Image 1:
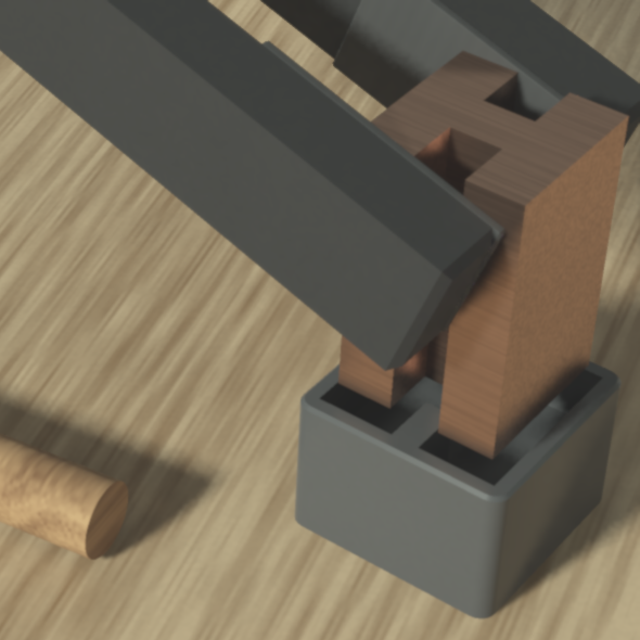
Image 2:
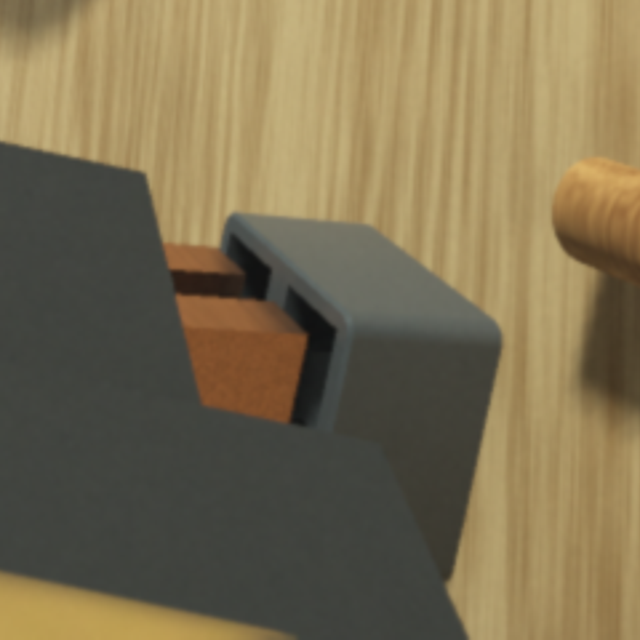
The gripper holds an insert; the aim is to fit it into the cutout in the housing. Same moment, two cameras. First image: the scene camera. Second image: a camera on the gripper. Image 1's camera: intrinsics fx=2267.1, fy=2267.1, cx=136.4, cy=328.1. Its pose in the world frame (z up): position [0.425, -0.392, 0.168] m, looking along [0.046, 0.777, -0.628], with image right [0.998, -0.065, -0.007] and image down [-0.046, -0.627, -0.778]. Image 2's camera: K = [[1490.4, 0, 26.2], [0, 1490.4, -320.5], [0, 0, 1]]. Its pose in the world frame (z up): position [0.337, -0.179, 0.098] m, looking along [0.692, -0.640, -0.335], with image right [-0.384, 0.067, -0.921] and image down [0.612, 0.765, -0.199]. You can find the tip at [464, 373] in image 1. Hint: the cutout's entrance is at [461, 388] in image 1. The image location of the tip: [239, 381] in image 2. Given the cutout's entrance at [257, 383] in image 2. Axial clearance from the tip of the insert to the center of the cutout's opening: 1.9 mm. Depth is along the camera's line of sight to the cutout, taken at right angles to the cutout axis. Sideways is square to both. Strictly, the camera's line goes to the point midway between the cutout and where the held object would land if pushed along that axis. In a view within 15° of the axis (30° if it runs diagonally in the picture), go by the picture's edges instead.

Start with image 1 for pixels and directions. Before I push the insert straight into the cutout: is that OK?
Yes. It's lined up and straight, so push it straight in.
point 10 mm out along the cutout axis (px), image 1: [470, 311]
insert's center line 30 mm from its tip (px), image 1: [492, 129]
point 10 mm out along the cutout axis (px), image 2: [164, 378]
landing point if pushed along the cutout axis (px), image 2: [256, 382]
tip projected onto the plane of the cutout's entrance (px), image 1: [462, 388]
